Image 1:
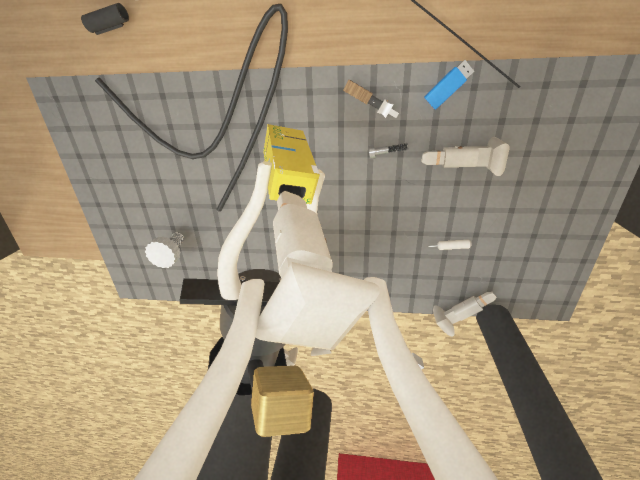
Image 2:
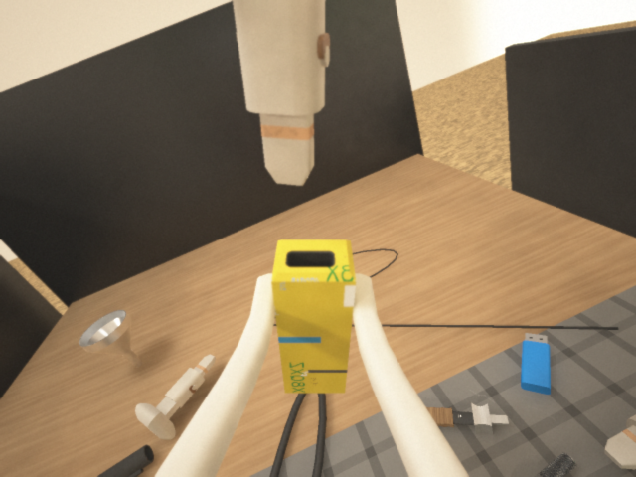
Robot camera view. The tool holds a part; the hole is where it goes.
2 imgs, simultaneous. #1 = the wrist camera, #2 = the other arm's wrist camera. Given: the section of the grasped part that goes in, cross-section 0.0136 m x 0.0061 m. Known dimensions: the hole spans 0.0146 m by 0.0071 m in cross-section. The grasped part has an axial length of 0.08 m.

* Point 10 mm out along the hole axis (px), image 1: (294, 201)
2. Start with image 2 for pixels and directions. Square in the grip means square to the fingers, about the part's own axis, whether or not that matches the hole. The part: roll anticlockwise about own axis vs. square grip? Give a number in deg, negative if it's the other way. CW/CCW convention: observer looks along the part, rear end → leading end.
-28
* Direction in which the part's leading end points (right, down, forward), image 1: [-0.18, -0.62, 0.76]
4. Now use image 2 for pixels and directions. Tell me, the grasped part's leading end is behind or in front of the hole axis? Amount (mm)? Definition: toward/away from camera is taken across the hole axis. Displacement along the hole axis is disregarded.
Behind, 10.3 mm
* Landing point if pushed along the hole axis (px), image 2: (294, 240)
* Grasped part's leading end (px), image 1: (290, 196)
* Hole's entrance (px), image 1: (292, 191)
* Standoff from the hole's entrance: 22.3 mm
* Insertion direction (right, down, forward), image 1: [-0.18, -0.64, 0.75]
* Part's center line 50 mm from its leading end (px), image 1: (305, 263)
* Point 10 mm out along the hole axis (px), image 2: (310, 233)
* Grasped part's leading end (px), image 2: (290, 181)
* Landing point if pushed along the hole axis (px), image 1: (285, 174)
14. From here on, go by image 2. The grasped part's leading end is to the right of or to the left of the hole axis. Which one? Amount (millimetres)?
Left, 5.2 mm
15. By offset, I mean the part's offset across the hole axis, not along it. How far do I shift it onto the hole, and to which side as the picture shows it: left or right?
5.2 mm to the right
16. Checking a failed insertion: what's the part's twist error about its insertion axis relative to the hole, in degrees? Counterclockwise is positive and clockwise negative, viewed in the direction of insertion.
-13°
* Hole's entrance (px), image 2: (310, 259)
